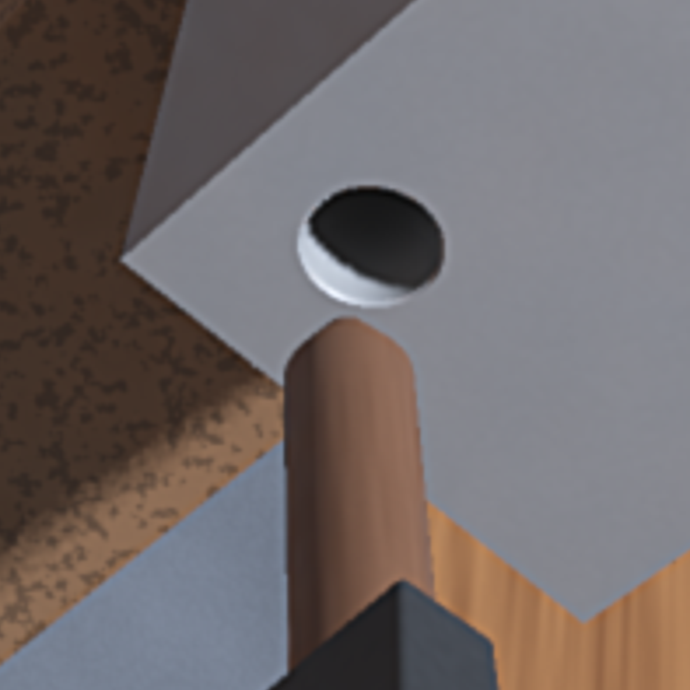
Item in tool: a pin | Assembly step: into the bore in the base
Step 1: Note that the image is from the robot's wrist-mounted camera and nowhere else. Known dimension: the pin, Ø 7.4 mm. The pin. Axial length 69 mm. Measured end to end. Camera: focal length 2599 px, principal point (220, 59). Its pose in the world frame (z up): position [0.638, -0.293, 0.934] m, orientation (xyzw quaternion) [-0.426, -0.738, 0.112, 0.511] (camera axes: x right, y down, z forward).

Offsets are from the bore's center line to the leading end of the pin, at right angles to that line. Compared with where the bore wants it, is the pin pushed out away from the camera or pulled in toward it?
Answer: Pushed out
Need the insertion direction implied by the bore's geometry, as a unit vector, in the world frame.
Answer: [-1.00, 0.00, 0.00]
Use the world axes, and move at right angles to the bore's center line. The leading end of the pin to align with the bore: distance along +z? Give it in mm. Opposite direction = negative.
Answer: 2
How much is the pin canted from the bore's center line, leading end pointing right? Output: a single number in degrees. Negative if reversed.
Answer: -5.7
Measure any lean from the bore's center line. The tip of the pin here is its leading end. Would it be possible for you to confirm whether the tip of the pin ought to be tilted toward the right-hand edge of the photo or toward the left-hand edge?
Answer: It ought to be tilted toward the right-hand edge.
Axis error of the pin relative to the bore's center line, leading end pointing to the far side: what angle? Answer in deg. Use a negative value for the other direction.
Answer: 4.2
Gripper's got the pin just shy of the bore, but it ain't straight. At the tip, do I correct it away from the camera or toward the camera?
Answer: Toward
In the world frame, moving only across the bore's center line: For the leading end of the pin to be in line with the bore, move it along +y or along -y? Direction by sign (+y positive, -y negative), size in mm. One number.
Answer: -1
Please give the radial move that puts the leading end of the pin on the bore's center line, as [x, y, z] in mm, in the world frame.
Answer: [0.0, -0.6, 2.1]
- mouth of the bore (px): (371, 247)
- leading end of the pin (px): (346, 337)
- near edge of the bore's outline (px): (378, 189)
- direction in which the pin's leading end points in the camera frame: [0.01, -0.46, 0.89]
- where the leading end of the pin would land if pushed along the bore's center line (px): (354, 273)
